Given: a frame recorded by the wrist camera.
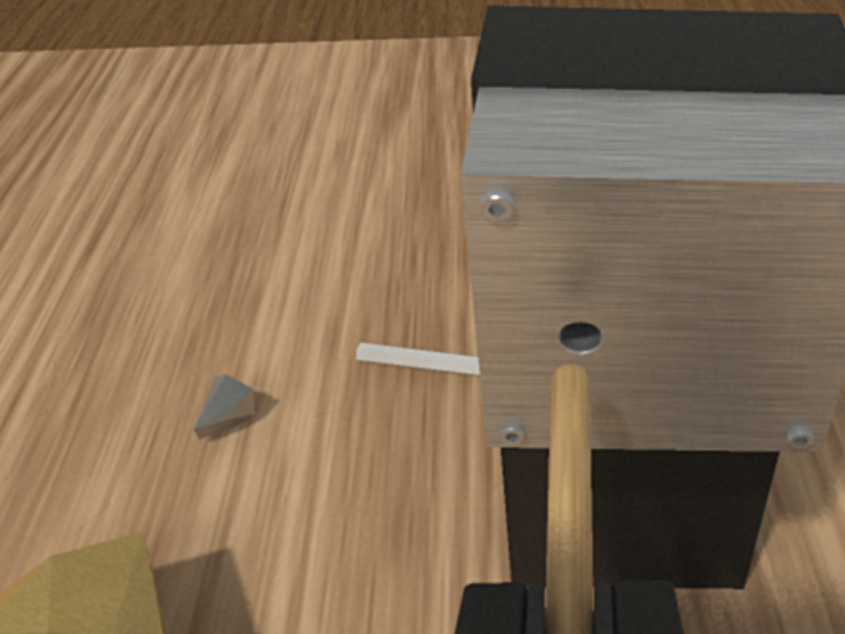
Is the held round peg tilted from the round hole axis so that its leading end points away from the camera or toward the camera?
toward
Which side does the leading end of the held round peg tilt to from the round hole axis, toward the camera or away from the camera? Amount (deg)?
3° toward
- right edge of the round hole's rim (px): [602, 338]
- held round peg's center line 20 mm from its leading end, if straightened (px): [566, 469]
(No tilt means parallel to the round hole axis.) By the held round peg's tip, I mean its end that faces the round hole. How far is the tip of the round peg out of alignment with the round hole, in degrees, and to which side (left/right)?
2 degrees, left
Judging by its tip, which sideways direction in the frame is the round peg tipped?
Left
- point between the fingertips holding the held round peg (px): [569, 610]
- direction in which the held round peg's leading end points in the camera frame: [-0.03, -0.67, 0.74]
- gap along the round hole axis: 10 mm
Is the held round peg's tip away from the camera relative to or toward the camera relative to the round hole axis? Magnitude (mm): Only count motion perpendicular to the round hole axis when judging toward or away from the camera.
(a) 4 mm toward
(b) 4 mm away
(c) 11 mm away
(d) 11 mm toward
a
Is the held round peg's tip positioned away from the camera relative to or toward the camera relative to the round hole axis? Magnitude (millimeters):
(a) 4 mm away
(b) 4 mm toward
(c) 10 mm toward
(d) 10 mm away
b
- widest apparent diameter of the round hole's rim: 43 px
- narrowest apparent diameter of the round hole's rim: 29 px
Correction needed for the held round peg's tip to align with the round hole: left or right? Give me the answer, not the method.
right
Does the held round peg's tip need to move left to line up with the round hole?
no
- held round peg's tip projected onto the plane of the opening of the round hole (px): [571, 324]
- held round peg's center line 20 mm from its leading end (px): [569, 473]
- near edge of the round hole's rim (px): [581, 323]
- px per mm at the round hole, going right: 5.5
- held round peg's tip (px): [570, 367]
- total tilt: 3°
